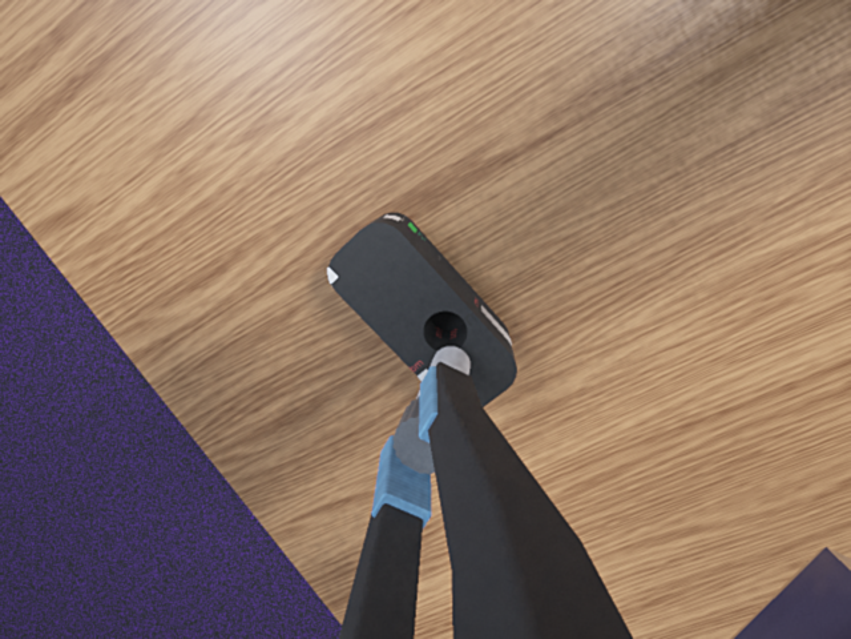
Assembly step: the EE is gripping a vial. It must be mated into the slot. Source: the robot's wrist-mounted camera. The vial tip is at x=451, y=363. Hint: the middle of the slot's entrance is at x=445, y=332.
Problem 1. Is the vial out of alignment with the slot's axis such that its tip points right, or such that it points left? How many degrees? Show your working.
Tip at x=451, y=363
50 mm back along its center line: x=433, y=420
If it were straight, that would be at x=447, y=423
The difference has a component of 14.1 px left
At about 3.0 px/mm, that's 14.1 / 3.0 = 4.7 mm
Its back end leans asin(4.7 / 50) = 5° that way, so its tip points right
Answer: right, 5°
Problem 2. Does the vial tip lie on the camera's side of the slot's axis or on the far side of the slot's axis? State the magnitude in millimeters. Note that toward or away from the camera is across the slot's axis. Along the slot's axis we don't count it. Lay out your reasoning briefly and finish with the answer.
Tip at x=451, y=363, slot at x=445, y=332
Gap along the axis ≈ 5.0 mm
Pushed straight in, it lands at x=452, y=358
Its miss has a component of 25.7 px away from the camera
Scale that way ≈ 2.13 px/mm
Offset = 25.7 / 2.13 = 12.1 mm
Answer: far side, 12.1 mm
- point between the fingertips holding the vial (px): x=425, y=419
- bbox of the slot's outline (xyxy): [423, 311, 467, 352]
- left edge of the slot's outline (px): x=423, y=329
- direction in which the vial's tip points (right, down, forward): [0.17, -0.29, 0.94]
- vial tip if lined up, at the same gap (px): x=444, y=336
